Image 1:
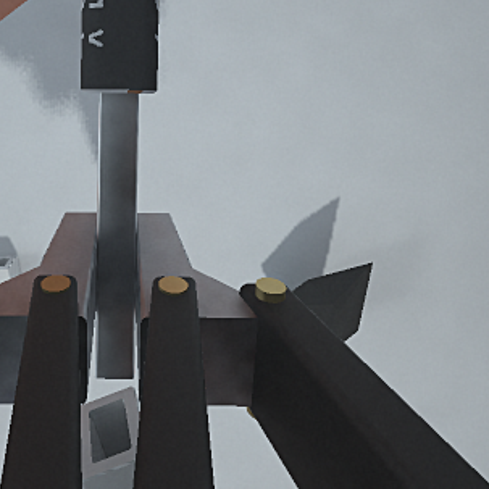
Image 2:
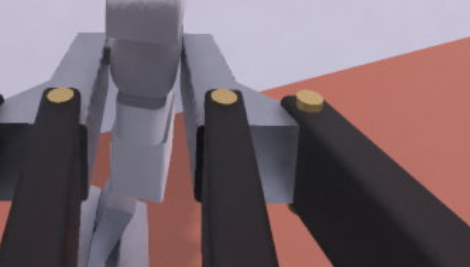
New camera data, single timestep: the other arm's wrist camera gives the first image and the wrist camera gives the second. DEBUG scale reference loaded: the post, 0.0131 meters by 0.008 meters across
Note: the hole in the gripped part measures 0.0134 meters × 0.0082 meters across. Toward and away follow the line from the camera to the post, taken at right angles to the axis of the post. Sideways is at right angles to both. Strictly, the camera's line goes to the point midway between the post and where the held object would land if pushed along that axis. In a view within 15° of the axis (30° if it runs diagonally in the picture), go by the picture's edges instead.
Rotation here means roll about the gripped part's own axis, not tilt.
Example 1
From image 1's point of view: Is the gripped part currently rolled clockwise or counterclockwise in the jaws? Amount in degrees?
counterclockwise, 10 deg

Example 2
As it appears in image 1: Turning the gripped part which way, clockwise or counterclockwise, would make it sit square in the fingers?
clockwise
